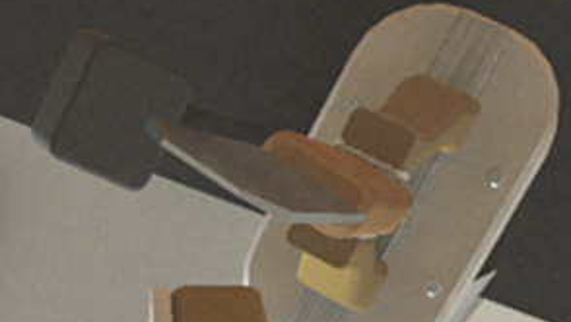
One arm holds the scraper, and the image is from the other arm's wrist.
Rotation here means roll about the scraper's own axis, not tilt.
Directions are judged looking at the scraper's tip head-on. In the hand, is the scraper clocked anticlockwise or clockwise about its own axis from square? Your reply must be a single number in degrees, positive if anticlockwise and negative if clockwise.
-6
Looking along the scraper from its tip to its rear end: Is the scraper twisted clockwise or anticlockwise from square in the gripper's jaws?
clockwise
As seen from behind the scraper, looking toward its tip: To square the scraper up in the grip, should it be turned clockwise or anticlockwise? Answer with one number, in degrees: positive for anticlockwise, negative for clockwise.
-6
